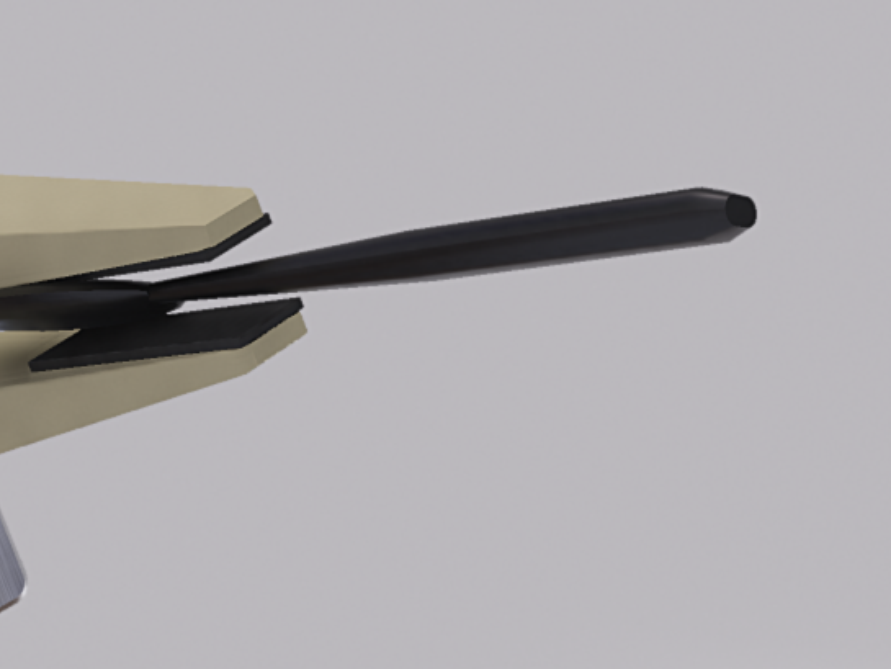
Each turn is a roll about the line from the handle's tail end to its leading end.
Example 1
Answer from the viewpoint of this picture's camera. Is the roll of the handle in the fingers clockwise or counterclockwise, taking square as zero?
Clockwise
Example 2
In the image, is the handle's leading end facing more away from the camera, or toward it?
Toward
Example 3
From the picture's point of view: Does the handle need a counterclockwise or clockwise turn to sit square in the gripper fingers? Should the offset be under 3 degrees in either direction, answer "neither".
Counterclockwise
